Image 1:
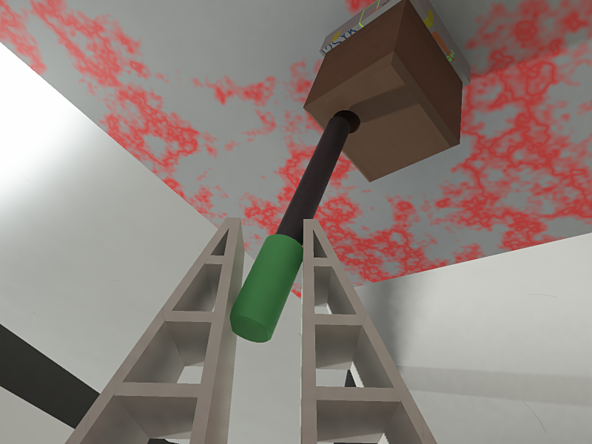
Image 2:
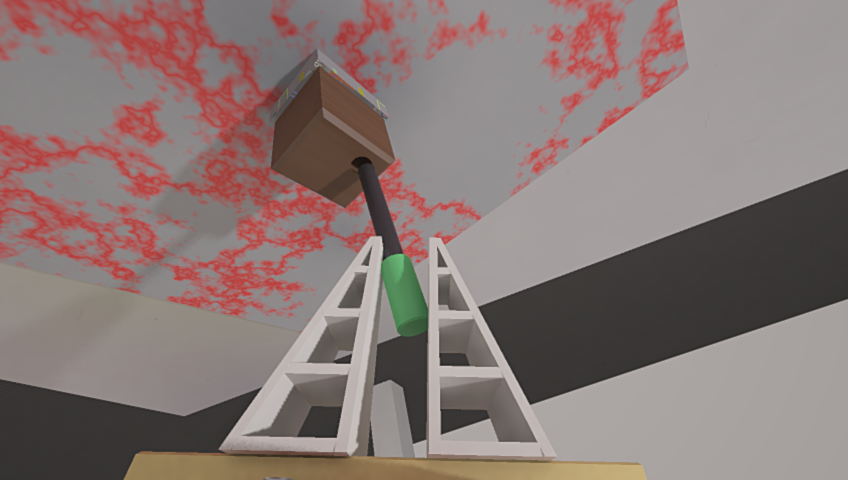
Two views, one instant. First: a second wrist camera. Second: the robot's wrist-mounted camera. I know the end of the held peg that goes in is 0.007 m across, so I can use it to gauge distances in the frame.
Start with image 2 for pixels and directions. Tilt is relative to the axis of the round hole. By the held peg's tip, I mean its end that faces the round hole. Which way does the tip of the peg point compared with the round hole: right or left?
Left

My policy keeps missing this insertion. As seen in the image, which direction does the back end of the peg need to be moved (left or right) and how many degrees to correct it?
Left, 4 degrees

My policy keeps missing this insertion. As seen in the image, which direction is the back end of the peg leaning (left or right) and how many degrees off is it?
Right, 4 degrees

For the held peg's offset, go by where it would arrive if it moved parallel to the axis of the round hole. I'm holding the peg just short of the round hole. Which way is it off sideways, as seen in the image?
Right.

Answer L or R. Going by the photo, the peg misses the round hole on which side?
R
